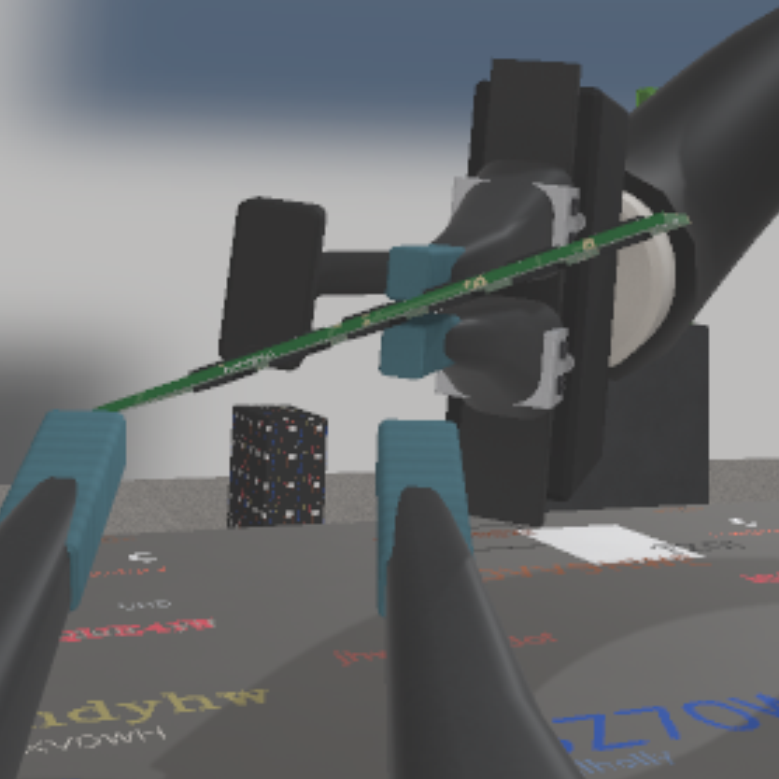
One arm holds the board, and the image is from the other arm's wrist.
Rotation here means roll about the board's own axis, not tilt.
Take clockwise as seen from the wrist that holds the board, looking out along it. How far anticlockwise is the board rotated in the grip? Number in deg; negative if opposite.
-25
